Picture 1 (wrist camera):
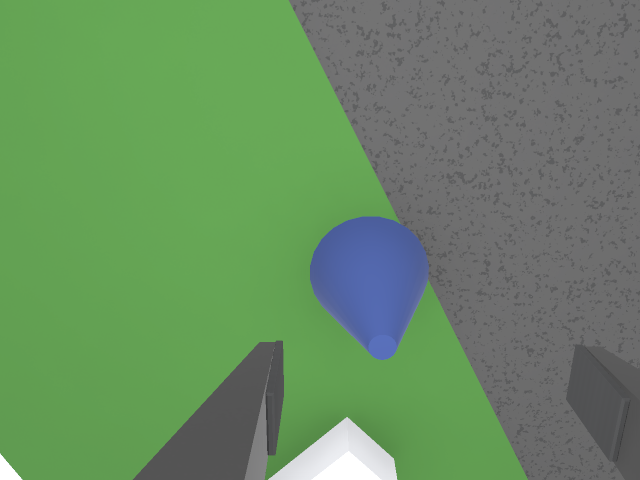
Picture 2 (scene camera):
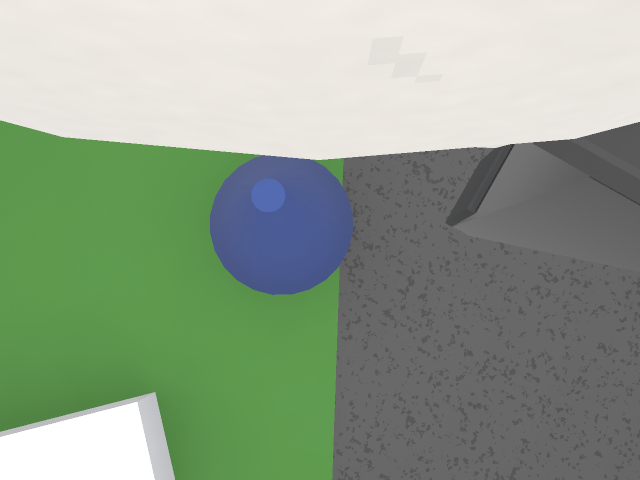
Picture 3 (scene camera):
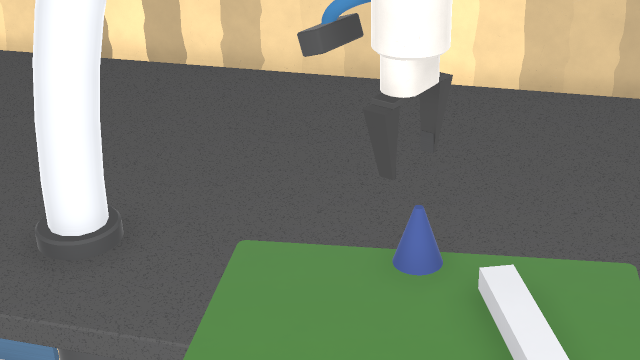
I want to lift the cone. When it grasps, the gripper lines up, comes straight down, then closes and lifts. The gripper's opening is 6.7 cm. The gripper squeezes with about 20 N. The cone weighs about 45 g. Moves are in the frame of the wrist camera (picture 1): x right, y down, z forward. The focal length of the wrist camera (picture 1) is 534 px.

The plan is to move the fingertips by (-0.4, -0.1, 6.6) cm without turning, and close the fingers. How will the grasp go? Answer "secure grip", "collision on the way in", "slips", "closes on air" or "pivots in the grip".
secure grip
